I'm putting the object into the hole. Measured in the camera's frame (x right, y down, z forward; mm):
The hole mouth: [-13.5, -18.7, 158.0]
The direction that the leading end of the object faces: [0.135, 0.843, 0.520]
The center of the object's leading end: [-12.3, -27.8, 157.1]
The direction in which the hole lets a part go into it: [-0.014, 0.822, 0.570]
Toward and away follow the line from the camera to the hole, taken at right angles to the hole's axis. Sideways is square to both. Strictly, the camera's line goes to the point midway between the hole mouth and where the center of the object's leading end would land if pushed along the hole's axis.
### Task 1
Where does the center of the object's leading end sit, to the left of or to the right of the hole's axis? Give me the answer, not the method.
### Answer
right
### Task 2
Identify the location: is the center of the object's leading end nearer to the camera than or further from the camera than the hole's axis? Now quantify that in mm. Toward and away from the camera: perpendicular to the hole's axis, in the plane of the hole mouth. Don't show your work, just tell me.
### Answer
further, 4 mm
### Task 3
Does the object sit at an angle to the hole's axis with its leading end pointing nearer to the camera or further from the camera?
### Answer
nearer
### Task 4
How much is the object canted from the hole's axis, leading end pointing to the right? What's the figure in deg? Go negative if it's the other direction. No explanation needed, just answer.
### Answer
8
